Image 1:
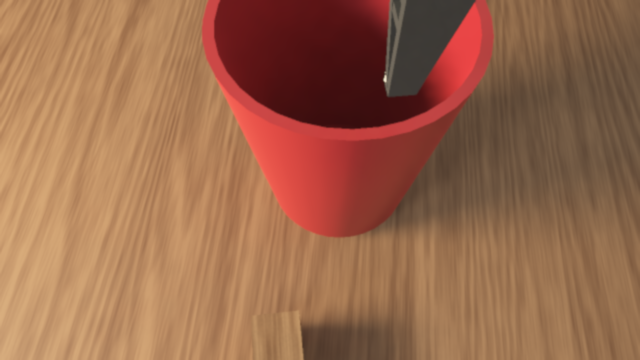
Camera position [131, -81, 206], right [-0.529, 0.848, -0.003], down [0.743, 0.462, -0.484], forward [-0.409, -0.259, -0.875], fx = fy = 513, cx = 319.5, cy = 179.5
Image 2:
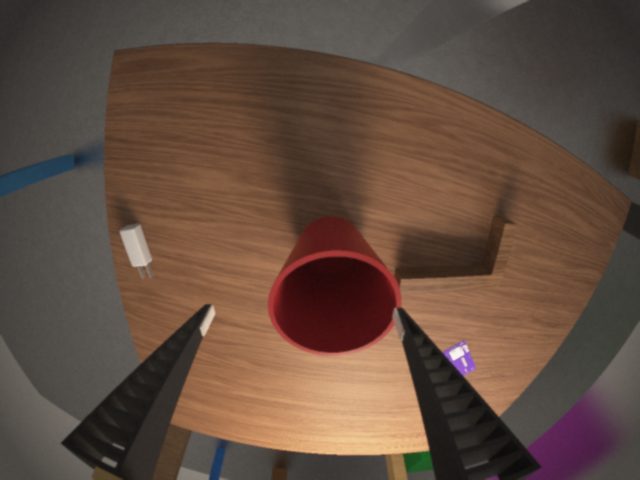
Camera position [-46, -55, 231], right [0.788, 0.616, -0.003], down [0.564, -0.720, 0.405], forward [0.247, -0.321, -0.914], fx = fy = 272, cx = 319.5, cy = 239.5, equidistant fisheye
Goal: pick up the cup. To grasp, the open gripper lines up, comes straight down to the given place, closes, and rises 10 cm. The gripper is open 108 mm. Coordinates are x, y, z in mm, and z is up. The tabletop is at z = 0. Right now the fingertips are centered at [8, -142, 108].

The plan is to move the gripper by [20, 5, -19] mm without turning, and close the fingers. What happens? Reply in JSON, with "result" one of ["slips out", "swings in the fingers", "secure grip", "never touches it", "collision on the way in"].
{"result": "secure grip"}

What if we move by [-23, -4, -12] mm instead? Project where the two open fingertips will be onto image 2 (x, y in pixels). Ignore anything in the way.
[187, 282] and [358, 287]

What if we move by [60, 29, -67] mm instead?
[321, 273] and [444, 272]
